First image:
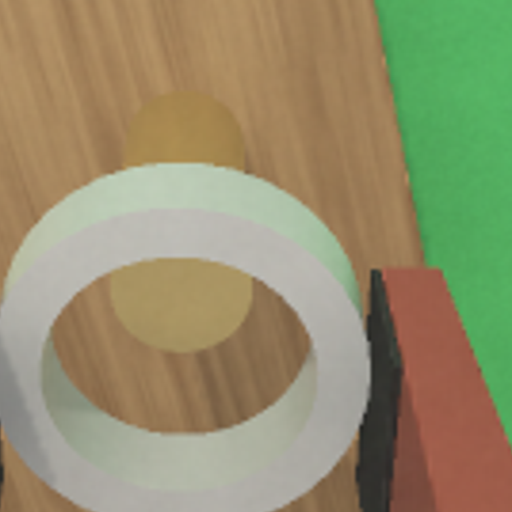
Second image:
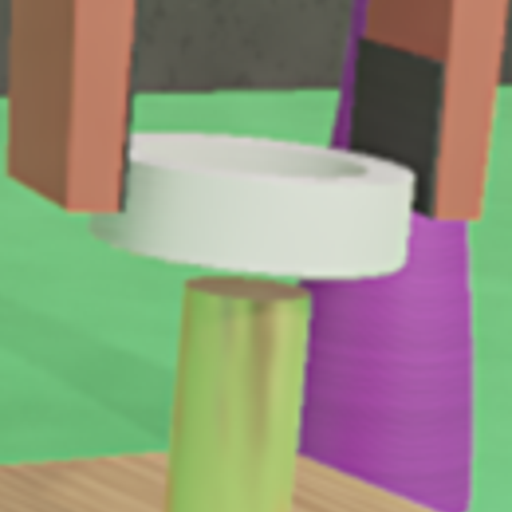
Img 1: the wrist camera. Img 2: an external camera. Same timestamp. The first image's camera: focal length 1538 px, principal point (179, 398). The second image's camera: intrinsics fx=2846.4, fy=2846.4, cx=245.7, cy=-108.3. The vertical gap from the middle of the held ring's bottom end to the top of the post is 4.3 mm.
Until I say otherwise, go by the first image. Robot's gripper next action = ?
It's lined up and straight, so push it straight on.
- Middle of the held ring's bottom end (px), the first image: (181, 327)
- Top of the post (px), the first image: (181, 291)
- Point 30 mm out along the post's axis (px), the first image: (177, 469)
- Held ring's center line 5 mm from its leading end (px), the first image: (180, 353)
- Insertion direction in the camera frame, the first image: [0.01, -0.54, 0.84]
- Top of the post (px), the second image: (246, 288)
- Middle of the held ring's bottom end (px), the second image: (245, 246)
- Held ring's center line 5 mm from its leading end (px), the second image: (249, 200)
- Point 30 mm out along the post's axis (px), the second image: (271, 11)
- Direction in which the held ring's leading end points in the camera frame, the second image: [-0.10, 0.99, 0.04]
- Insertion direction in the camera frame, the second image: [-0.09, 1.00, 0.04]
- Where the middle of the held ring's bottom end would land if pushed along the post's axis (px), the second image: (241, 285)
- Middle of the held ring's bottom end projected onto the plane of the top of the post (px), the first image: (181, 305)
